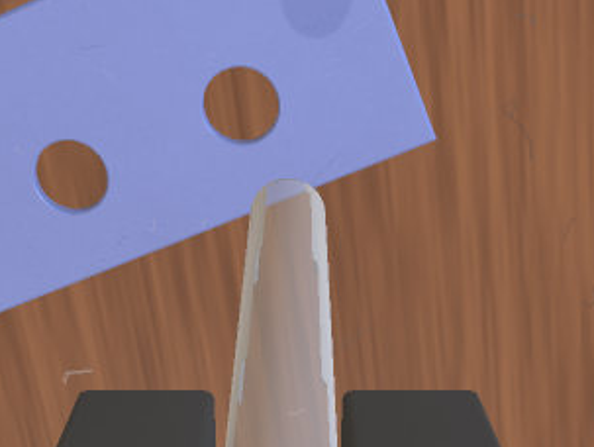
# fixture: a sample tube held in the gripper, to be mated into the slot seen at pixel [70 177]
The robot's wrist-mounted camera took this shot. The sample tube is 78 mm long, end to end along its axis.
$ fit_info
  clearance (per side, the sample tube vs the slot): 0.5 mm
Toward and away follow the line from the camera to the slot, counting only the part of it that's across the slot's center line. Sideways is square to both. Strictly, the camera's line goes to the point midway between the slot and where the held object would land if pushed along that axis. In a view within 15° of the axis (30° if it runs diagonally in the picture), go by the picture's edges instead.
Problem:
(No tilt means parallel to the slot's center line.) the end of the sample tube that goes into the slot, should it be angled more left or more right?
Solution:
right

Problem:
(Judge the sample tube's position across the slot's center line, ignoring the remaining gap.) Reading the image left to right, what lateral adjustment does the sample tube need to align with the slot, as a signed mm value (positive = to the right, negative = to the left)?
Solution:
-26 mm

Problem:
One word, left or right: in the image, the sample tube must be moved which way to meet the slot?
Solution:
left

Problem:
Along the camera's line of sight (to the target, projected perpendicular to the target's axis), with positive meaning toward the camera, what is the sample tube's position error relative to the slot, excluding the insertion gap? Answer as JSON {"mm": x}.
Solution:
{"mm": 13}
